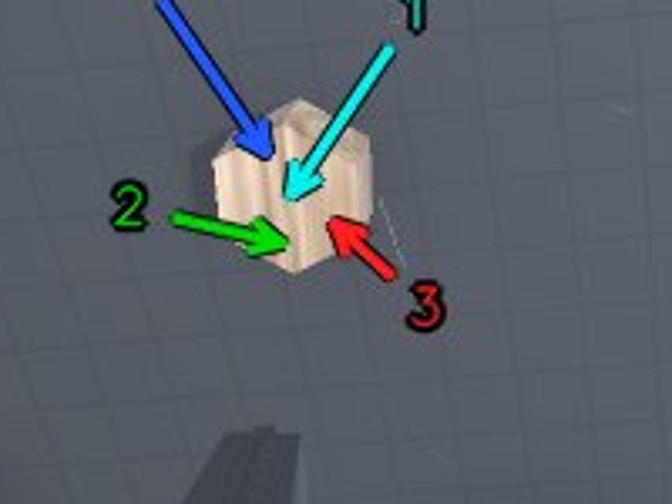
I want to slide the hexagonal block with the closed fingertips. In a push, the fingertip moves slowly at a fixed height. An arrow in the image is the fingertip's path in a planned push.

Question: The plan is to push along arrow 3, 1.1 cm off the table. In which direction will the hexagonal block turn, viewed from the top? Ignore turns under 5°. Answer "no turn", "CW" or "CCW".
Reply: no turn
